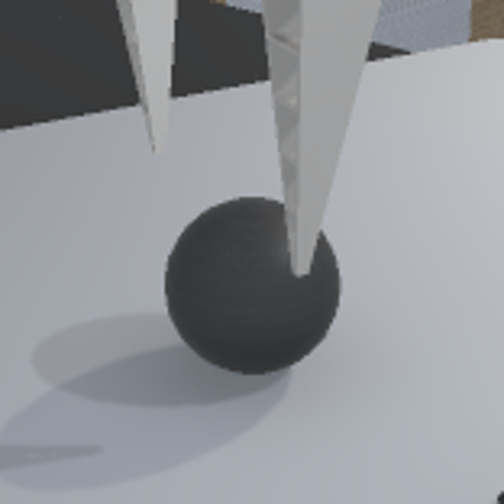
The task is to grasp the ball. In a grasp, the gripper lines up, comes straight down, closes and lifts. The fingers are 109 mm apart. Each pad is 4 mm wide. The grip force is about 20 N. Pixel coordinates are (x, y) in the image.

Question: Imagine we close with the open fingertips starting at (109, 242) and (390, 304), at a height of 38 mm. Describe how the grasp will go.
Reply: It's held firmly, and lifts cleanly.
